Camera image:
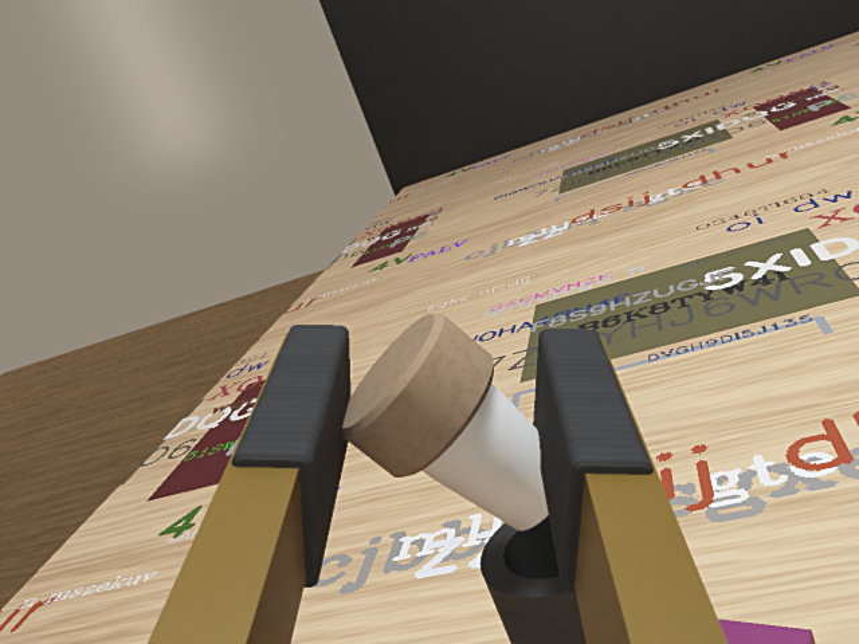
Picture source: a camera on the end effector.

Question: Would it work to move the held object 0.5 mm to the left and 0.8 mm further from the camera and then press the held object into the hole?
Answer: No. Tilt the held object's back end 28.0° to the right, pivoting on its leading end. Then make that move, and slide it straight in.
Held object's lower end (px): [540, 494]
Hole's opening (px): [554, 542]
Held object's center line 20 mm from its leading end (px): [443, 416]
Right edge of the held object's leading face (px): [569, 464]
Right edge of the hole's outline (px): [606, 524]
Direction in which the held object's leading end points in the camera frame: [0.75, 0.63, 0.21]
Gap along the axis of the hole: 9.5 mm
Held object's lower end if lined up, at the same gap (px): [536, 493]
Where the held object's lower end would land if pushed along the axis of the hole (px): [559, 544]
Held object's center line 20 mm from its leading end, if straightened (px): [498, 382]
